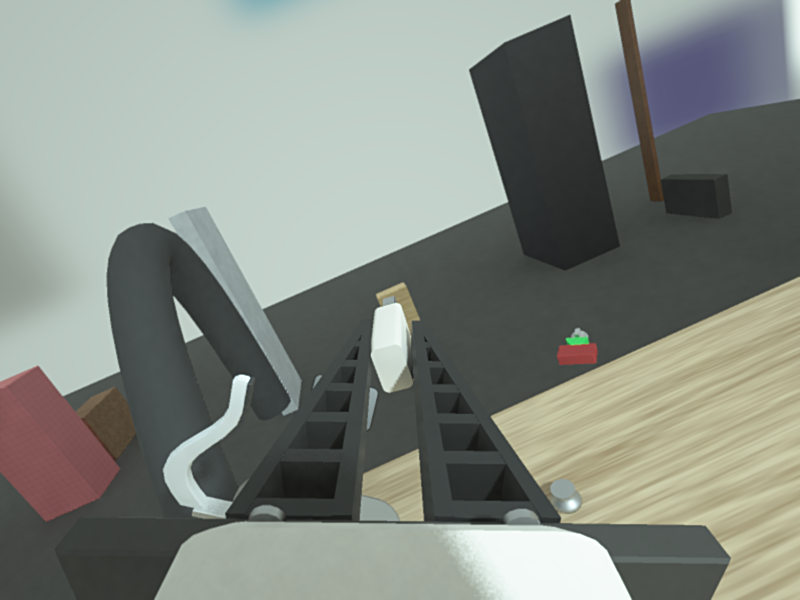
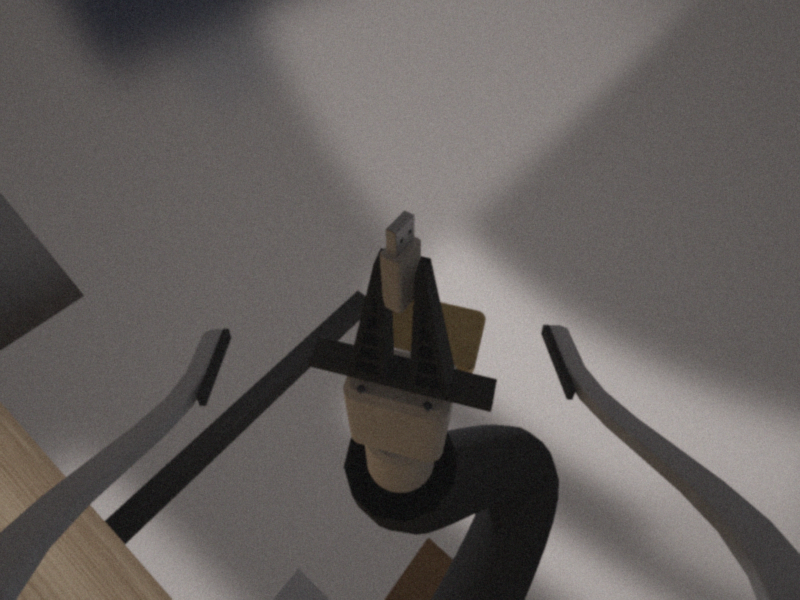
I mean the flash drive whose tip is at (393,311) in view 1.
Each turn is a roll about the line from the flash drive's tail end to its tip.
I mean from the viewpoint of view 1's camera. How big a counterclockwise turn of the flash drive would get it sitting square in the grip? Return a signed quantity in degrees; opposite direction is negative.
-18
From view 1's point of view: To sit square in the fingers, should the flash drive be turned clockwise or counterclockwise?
Clockwise
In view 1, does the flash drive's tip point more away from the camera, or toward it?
Away
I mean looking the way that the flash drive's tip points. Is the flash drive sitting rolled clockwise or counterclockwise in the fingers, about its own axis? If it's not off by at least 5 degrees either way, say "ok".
Counterclockwise
